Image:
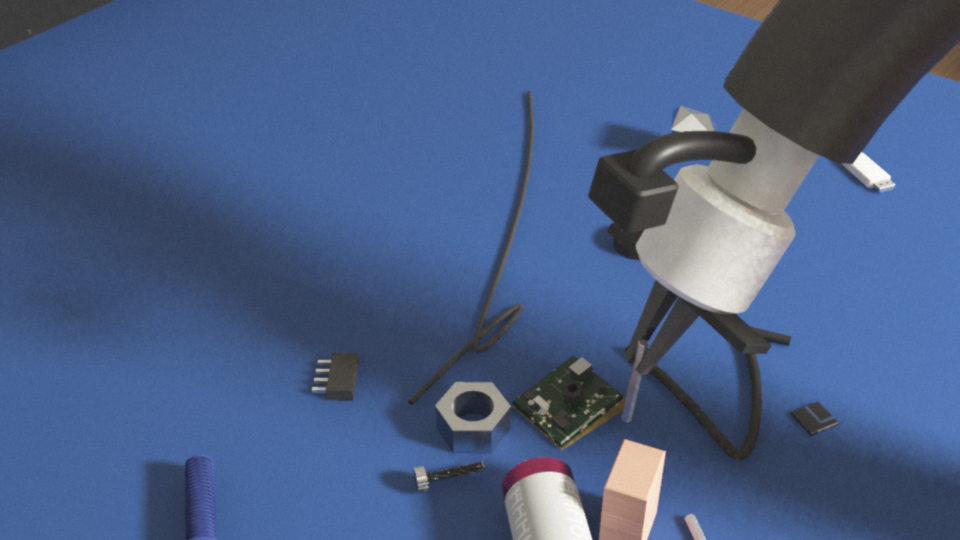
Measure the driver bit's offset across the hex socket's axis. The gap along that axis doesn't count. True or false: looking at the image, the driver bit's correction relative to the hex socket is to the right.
False

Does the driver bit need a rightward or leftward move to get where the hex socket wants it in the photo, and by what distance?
Leftward, 29 mm

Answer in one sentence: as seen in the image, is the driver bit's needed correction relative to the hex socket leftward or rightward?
Its needed correction is leftward.

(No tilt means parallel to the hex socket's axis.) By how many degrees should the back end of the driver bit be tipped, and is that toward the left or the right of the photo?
12°, toward the left.

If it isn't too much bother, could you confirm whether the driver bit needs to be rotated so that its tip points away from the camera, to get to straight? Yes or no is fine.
Yes

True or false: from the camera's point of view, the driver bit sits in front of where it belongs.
True

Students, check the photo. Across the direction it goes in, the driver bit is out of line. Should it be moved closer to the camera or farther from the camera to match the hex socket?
Farther

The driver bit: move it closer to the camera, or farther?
Farther
